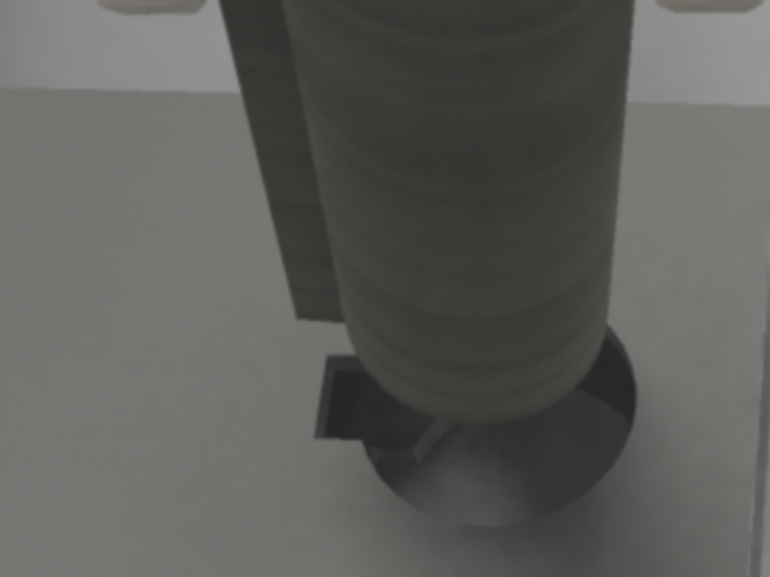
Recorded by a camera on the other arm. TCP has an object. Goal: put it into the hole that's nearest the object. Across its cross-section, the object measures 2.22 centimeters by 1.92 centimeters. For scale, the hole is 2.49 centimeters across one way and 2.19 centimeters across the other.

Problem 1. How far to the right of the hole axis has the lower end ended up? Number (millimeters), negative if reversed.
+0.6
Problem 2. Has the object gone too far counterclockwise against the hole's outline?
Yes
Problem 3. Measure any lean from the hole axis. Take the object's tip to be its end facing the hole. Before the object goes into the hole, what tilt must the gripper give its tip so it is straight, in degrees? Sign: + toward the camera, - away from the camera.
+8°
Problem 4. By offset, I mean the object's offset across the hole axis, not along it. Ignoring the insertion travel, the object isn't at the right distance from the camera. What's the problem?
It's too far from the camera.
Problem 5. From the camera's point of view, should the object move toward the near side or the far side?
Toward the near side.
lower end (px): [477, 310]
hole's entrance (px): [497, 401]
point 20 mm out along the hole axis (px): [447, 243]
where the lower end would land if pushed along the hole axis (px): [498, 381]
